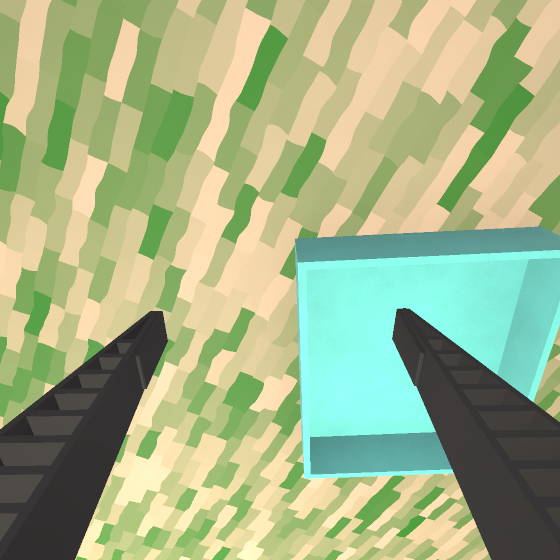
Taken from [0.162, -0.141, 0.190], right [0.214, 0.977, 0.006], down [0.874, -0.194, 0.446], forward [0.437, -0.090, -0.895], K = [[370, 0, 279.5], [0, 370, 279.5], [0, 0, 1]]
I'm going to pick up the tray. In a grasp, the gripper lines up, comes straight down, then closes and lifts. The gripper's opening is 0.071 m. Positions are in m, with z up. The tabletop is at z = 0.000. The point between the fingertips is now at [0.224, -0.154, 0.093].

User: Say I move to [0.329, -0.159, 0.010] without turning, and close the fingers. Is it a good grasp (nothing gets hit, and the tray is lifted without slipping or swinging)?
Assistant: Yes.

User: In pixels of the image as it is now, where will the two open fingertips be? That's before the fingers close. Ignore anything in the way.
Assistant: [250, 390] and [362, 389]
